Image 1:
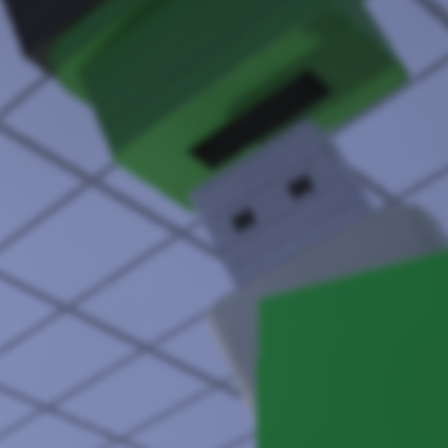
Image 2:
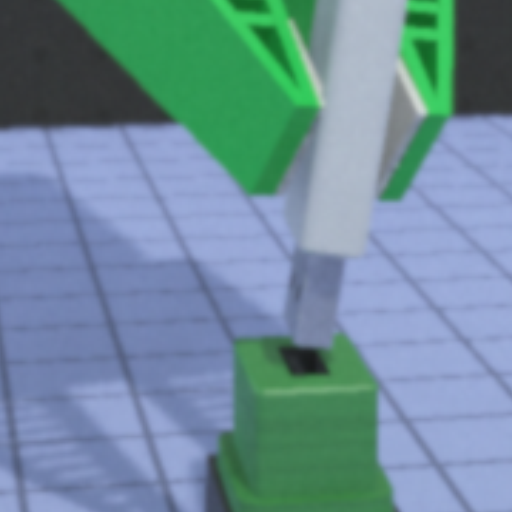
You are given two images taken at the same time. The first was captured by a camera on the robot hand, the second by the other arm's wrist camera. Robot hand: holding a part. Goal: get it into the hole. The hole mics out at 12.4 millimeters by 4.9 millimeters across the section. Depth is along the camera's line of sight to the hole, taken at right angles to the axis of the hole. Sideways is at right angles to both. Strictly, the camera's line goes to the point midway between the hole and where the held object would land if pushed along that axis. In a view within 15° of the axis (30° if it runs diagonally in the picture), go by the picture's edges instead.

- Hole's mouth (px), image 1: x=258, y=122
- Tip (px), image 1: x=256, y=162
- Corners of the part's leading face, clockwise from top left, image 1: x=185, y=192, x=308, y=115, x=330, y=131, x=209, y=205
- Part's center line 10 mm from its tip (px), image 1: x=304, y=248
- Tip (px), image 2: x=306, y=333
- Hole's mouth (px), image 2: x=303, y=360
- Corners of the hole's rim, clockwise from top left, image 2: x=276, y=346, x=315, y=344, x=332, y=375, x=291, y=376
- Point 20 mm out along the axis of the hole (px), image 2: x=305, y=200
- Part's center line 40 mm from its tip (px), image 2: x=358, y=11
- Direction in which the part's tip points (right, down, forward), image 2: [-0.16, 0.98, 0.10]
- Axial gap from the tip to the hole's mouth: 4 mm
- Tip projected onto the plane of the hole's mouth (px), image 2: x=306, y=364
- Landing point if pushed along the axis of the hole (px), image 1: x=241, y=133
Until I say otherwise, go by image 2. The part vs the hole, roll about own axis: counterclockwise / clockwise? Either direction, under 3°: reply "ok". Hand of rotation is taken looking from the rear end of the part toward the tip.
ok
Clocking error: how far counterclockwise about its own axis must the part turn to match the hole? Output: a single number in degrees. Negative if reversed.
1
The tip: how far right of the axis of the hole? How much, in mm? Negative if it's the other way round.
0
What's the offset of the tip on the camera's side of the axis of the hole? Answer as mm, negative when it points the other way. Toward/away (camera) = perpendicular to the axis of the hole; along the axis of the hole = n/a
2
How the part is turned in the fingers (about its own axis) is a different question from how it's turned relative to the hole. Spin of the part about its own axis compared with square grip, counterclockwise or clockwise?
Clockwise
